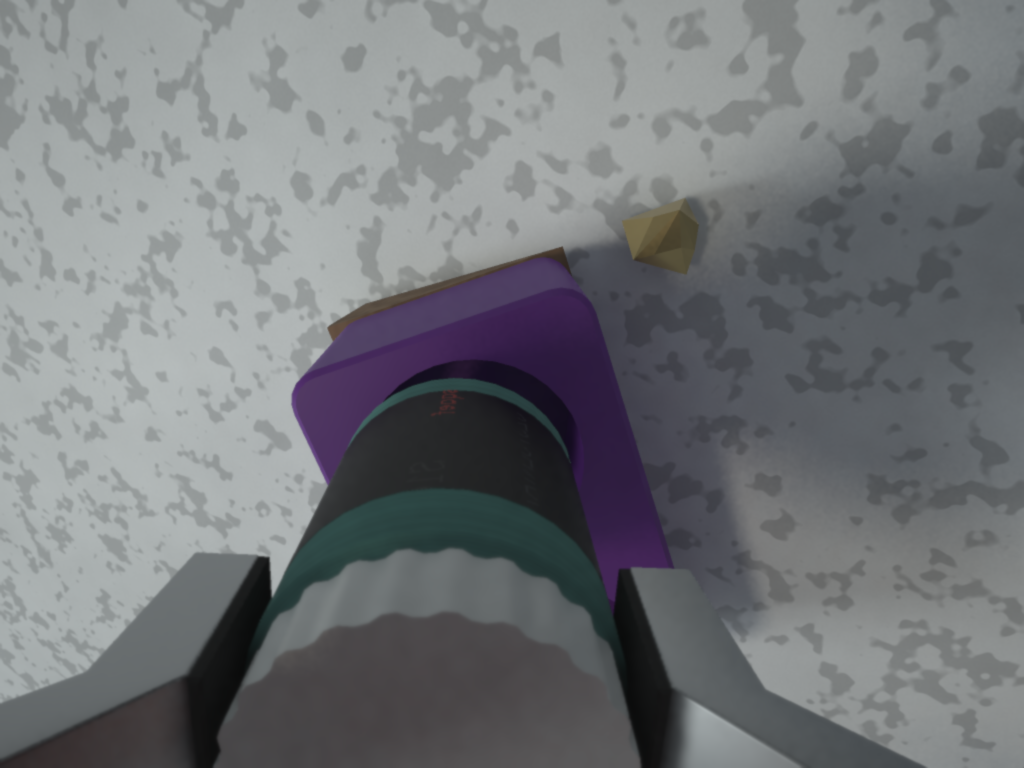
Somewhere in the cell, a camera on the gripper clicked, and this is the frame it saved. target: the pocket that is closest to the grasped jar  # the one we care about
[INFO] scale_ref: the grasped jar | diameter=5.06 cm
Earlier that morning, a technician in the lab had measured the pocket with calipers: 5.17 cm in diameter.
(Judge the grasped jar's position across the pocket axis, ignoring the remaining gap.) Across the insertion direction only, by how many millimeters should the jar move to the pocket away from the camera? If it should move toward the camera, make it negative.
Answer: -1.0 mm
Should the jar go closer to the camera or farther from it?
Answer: Closer
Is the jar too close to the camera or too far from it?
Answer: Too far
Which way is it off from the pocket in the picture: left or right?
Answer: Left
